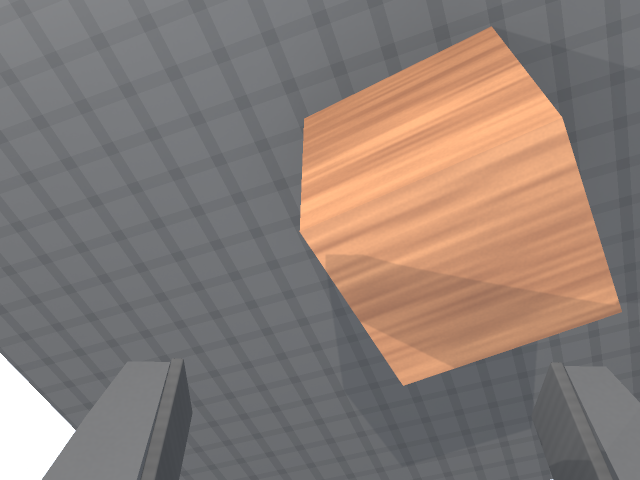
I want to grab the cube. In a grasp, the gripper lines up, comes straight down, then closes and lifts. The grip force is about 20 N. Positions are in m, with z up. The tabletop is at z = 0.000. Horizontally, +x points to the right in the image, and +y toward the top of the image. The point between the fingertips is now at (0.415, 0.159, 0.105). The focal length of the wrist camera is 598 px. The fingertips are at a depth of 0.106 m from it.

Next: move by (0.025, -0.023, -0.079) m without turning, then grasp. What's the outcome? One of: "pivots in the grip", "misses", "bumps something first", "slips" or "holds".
bumps something first
